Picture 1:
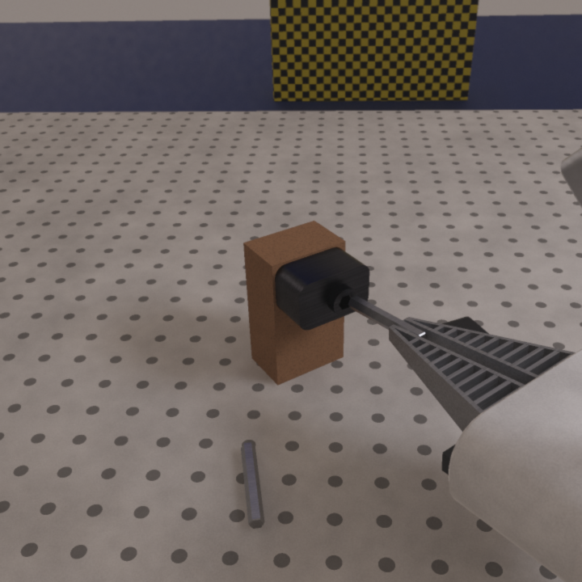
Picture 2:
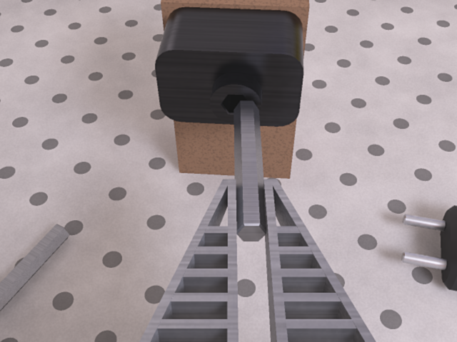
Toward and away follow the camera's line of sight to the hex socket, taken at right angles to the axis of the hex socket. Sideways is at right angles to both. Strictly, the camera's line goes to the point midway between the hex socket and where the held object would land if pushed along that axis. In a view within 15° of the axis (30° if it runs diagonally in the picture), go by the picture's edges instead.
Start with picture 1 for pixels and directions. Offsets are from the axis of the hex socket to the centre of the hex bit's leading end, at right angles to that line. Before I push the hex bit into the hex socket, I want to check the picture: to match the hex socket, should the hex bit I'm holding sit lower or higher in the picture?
lower
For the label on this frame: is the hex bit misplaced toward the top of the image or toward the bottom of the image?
Top
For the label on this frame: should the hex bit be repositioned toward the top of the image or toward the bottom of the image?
Bottom
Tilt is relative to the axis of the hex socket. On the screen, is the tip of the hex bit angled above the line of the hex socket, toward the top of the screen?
No
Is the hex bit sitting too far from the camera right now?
Yes
